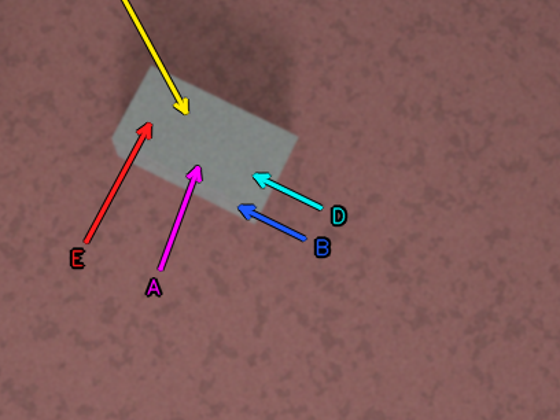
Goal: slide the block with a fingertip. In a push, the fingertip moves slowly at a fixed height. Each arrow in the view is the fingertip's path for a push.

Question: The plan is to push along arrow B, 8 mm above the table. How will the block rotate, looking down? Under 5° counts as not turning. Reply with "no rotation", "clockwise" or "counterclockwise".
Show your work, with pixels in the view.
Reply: The push goes from (304, 238) to (241, 207).
In the view, it goes mostly left.
The center of mass is at (204, 147).
The push's line passes below the center of mass.
Pushing left, below the center of mass, turns it clockwise.
Answer: clockwise
